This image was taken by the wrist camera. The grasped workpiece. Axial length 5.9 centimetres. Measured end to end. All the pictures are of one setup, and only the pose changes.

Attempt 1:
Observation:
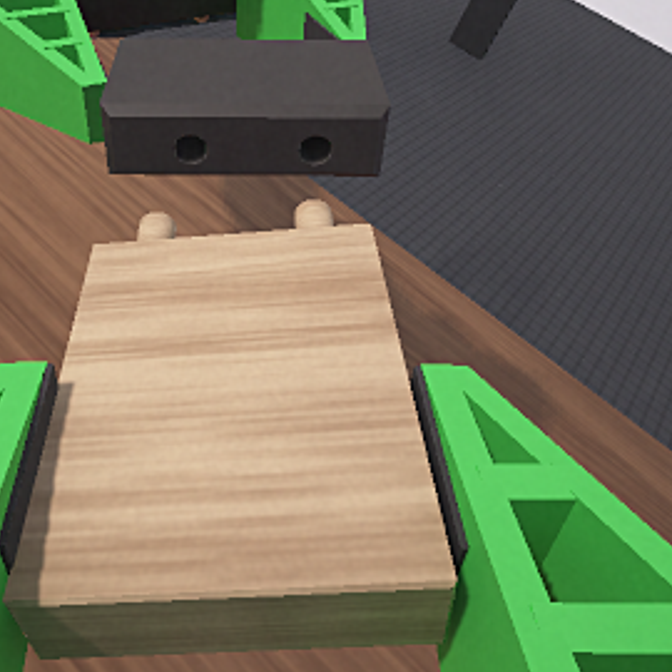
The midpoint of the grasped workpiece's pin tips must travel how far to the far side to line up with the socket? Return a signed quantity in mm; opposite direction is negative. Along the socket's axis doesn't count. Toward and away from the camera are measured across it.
5.9
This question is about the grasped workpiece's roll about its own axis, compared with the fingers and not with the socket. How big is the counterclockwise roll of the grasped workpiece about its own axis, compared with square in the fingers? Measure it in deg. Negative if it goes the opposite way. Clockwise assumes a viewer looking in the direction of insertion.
6
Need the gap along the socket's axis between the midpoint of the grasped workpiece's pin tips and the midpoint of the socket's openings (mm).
29.3 mm

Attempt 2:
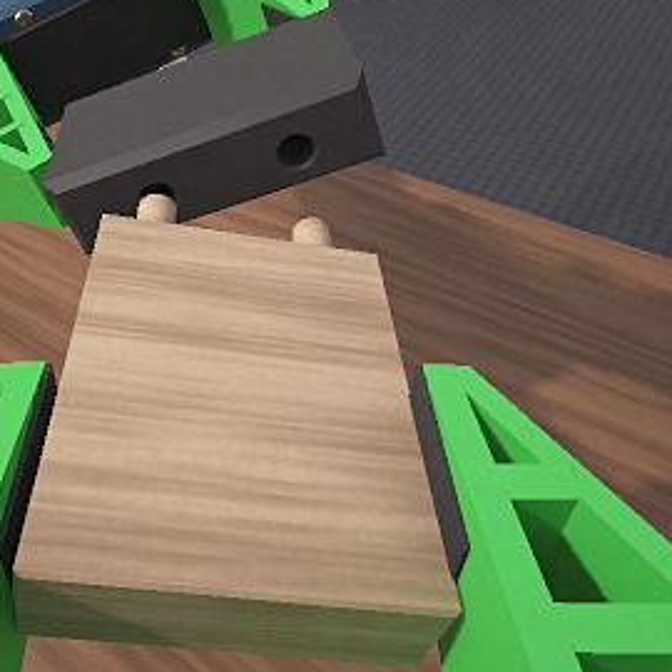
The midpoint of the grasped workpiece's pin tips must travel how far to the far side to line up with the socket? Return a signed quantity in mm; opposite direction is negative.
-2.4
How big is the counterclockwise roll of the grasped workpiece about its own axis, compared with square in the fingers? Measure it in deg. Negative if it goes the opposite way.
-10
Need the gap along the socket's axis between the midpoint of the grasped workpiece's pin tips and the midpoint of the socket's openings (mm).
8.7 mm

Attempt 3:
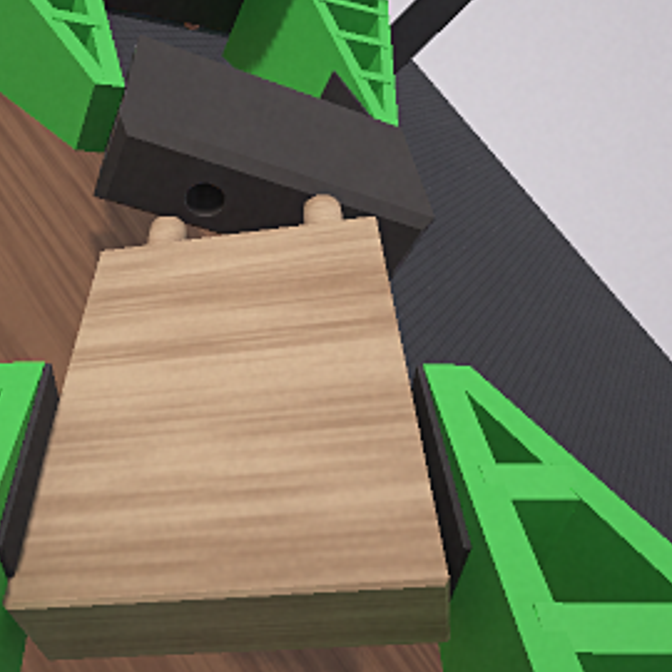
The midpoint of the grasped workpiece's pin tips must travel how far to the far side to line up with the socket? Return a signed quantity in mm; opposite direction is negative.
4.8
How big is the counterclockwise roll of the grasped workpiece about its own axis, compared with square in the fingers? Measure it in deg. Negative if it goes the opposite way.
11
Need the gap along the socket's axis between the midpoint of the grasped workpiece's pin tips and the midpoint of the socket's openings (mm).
4.9 mm

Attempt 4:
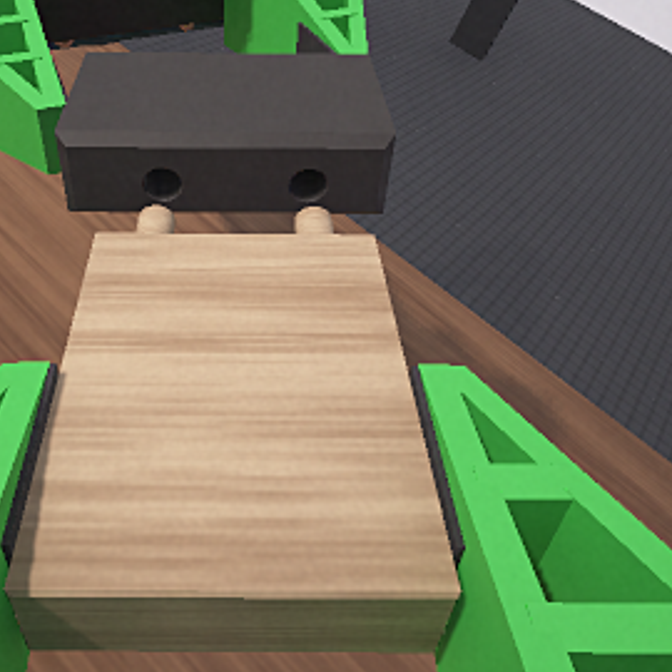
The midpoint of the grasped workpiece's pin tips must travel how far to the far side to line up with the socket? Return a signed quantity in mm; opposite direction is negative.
0.0
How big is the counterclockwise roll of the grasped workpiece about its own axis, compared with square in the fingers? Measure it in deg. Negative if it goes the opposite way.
0
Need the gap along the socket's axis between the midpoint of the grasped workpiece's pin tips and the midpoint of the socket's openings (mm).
9.0 mm

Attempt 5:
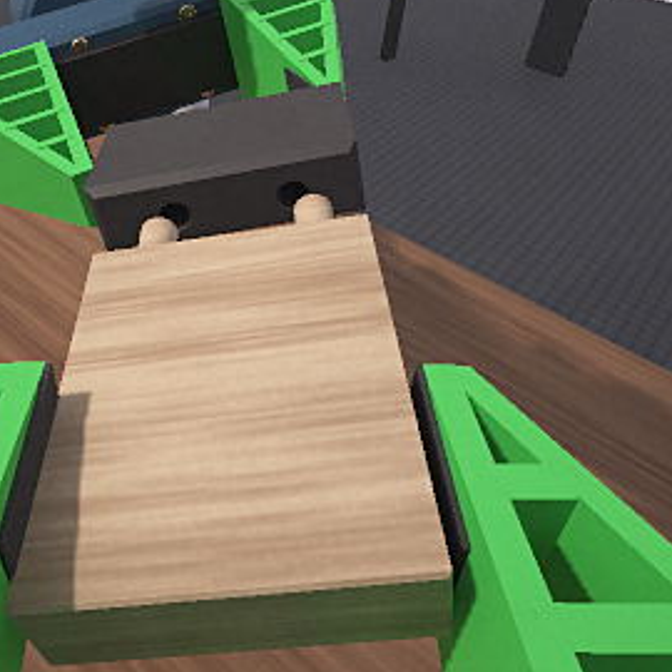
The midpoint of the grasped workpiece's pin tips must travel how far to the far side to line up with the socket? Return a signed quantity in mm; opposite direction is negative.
14.1
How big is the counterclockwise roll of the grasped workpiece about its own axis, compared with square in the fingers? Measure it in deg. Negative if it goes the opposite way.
11
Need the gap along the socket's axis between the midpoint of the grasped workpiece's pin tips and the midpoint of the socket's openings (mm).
27.4 mm

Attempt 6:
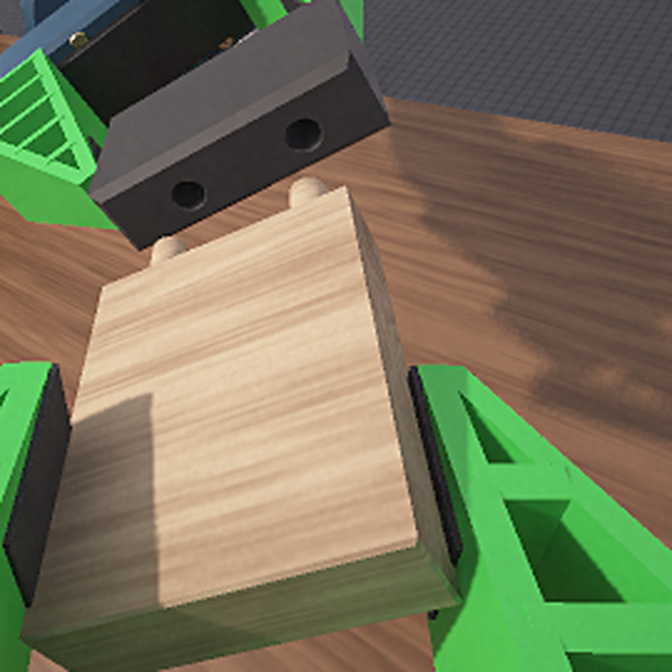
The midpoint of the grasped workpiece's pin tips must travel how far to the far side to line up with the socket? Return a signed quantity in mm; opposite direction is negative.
1.9
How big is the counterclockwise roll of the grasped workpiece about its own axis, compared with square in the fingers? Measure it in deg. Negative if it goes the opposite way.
28
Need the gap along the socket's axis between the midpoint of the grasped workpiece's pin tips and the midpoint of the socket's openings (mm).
18.4 mm

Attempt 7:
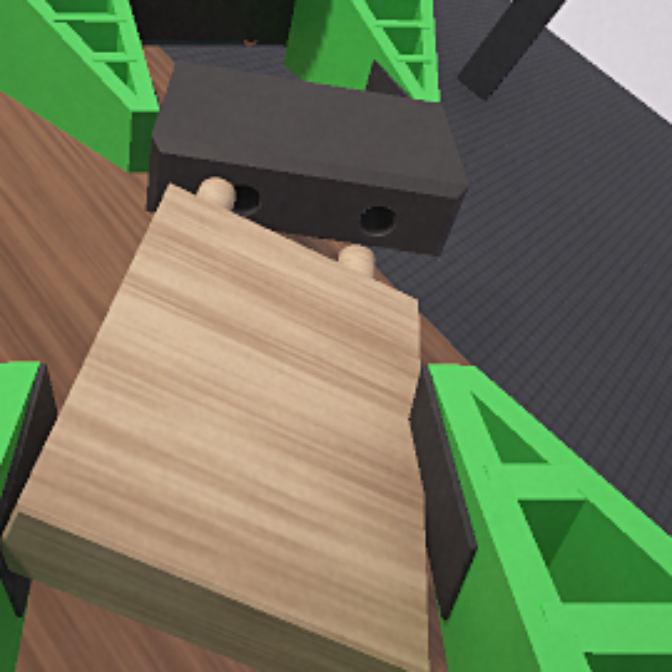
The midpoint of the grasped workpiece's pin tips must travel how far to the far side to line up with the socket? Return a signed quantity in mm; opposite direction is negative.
6.7
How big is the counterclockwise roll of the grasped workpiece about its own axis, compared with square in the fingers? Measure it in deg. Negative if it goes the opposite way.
-23
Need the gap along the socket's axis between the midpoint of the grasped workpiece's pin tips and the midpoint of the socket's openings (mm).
12.8 mm

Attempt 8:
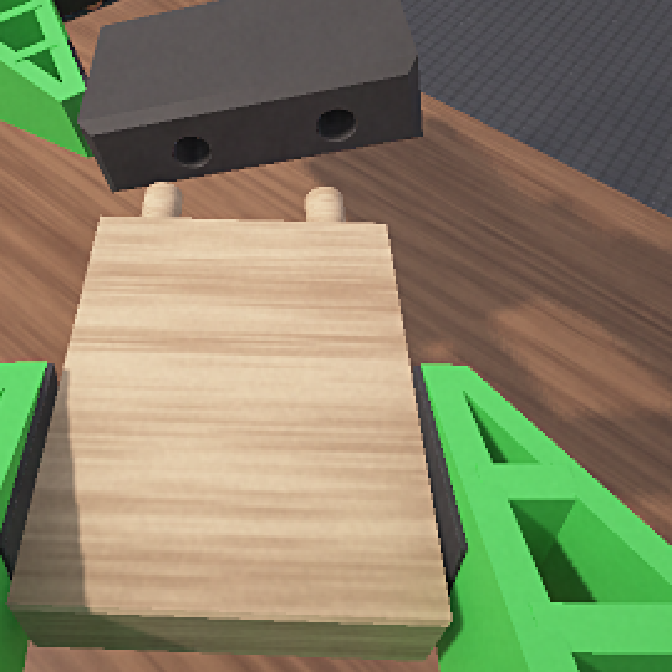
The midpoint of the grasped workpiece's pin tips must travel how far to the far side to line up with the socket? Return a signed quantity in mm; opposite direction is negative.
-0.5
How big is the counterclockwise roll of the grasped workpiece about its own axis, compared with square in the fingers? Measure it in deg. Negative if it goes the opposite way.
0
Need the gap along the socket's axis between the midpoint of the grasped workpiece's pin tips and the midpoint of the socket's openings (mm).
12.5 mm
